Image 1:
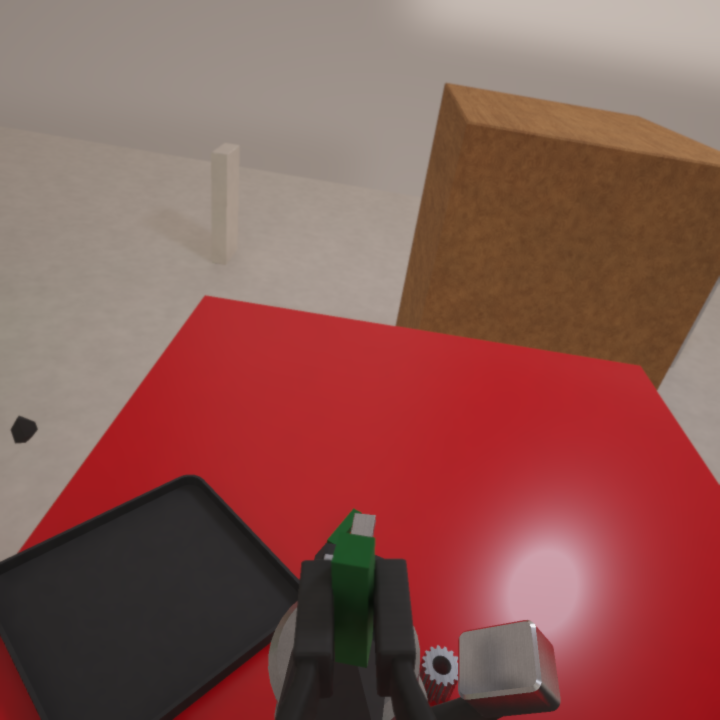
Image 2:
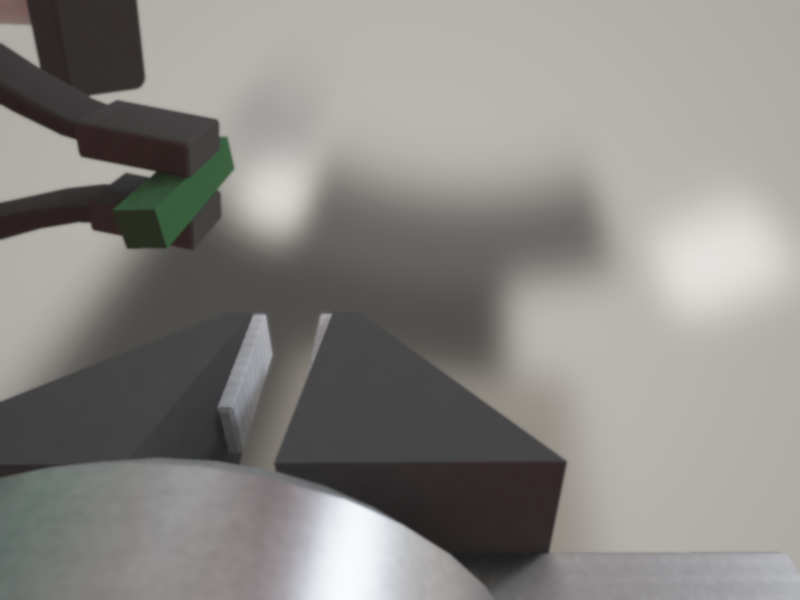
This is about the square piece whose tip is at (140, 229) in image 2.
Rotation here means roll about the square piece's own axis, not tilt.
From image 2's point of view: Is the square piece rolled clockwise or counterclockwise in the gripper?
Counterclockwise
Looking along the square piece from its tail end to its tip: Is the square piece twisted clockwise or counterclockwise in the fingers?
Clockwise
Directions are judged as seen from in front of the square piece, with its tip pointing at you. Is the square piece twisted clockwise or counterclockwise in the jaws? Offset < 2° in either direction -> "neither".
Counterclockwise
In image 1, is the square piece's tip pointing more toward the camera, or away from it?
Away
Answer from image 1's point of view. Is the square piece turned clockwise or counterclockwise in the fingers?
Clockwise
